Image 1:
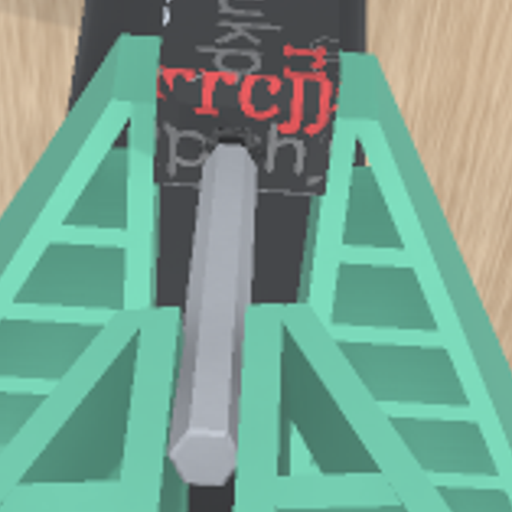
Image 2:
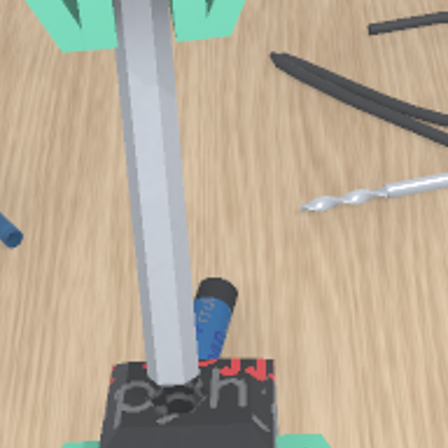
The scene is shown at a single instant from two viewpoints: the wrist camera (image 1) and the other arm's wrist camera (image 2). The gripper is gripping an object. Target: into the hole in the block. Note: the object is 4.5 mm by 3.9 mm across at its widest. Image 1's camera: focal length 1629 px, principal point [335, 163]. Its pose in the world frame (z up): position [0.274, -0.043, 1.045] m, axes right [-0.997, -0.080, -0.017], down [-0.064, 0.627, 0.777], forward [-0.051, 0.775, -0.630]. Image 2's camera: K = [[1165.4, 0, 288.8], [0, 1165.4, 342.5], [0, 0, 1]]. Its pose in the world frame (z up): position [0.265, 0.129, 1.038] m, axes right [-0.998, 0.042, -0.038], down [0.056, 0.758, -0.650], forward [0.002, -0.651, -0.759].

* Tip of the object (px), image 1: [230, 165]
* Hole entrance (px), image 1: [231, 151]
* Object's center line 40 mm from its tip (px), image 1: [208, 419]
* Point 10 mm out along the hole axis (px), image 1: [226, 230]
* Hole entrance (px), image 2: [176, 394]
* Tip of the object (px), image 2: [173, 377]
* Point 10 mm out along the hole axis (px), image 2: [164, 304]
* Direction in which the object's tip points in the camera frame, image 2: [0.05, 0.93, 0.36]
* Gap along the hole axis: 2 mm
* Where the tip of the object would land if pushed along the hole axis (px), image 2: [175, 394]
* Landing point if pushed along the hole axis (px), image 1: [231, 150]

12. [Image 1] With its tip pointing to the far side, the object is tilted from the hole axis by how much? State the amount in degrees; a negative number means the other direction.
17

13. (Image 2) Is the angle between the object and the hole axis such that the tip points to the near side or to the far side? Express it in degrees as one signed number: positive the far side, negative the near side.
-17

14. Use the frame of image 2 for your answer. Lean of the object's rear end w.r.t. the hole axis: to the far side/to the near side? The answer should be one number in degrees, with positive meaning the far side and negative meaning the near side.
17

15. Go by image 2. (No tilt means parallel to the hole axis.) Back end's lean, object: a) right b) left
a

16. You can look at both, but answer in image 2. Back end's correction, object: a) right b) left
b
